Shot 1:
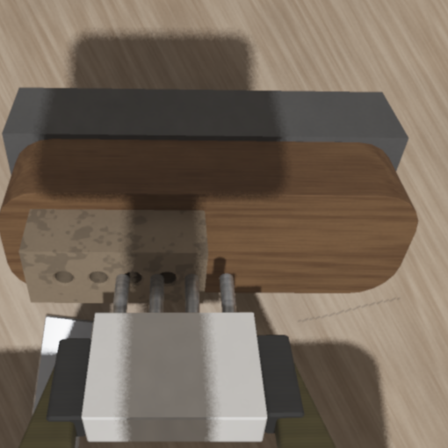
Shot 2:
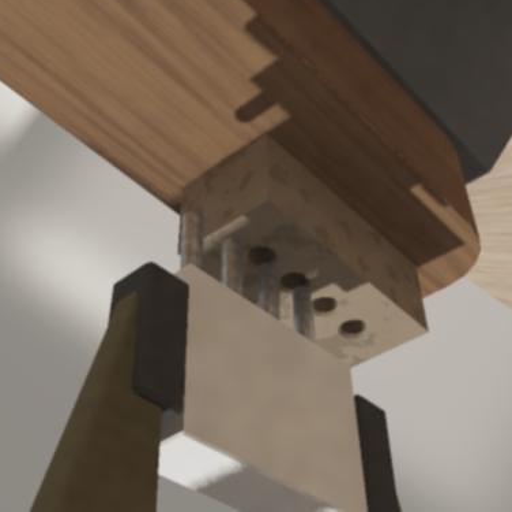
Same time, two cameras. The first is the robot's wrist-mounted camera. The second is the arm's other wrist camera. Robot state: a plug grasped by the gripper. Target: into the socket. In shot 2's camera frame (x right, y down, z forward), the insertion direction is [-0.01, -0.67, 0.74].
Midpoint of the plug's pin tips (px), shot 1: [174, 278]
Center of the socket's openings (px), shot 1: [115, 278]
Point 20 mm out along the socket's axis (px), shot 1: [109, 353]
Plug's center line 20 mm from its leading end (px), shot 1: [174, 352]
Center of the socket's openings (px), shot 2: [309, 295]
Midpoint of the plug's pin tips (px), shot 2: [250, 256]
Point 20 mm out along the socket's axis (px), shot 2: [317, 409]
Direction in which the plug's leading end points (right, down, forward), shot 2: [-0.02, -0.68, 0.73]
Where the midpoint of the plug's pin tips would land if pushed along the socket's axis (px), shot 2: [250, 255]
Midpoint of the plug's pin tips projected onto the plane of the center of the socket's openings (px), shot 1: [174, 277]
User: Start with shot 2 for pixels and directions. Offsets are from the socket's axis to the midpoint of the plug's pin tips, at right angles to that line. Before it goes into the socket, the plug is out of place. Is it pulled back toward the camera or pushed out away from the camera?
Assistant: Pulled back
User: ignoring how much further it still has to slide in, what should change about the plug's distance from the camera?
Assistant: make it farther
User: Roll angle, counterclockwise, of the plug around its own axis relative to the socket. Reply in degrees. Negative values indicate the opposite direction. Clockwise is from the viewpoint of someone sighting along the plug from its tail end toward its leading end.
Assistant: 2
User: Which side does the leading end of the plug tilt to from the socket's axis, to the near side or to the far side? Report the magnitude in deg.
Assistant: 1° to the near side
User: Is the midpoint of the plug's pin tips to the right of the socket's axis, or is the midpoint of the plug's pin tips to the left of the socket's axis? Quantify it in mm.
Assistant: 9.0 mm left
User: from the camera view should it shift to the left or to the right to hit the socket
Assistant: to the right
